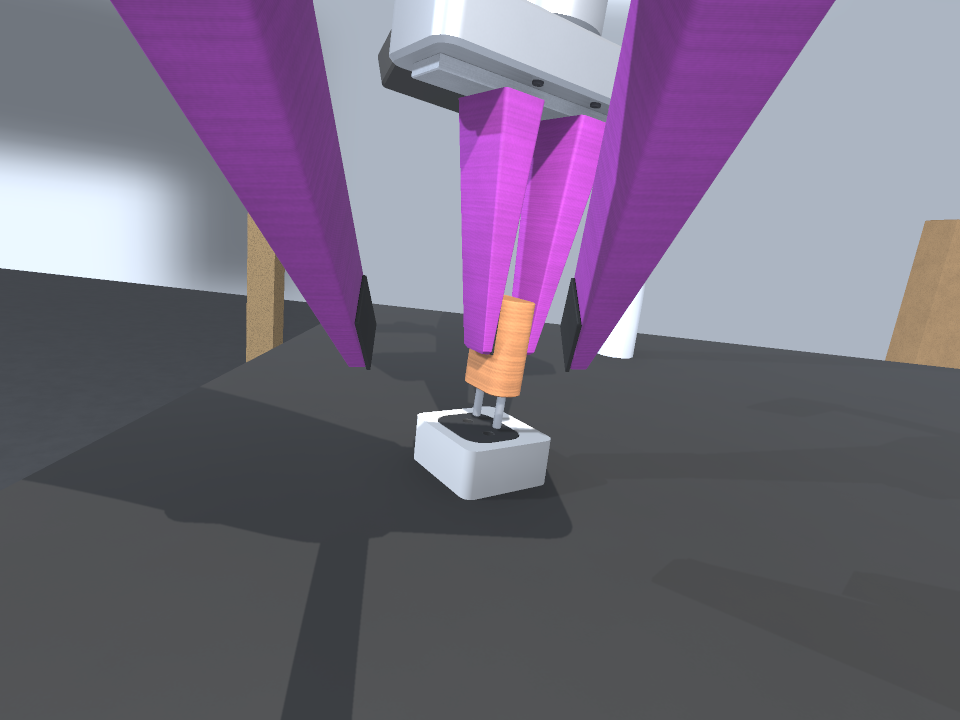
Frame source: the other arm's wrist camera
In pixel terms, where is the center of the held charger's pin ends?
[486, 421]

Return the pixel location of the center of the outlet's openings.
[477, 426]

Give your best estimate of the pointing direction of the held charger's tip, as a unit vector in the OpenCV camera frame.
[-0.15, 0.96, 0.22]

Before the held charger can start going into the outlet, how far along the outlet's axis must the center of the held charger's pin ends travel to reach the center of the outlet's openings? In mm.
2 mm

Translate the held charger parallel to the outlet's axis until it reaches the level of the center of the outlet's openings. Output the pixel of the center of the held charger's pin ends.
[485, 424]

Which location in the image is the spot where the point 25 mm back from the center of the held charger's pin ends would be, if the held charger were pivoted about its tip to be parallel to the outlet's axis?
[491, 375]

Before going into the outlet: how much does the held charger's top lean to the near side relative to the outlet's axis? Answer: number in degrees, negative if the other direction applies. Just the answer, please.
-1

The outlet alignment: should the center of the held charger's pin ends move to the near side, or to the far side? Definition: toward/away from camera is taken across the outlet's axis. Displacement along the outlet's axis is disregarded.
Near side

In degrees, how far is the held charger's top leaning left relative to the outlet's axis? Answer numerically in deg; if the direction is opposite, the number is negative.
-2

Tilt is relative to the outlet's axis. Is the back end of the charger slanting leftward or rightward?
It slants rightward.
